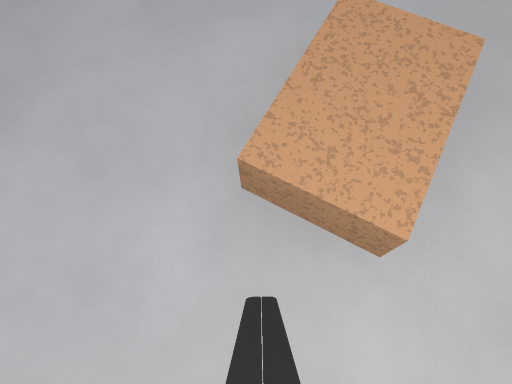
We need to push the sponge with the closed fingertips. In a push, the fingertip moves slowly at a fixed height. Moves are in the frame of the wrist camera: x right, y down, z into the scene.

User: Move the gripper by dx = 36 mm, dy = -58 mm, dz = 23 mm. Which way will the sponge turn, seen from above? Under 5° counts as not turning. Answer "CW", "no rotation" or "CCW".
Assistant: no rotation
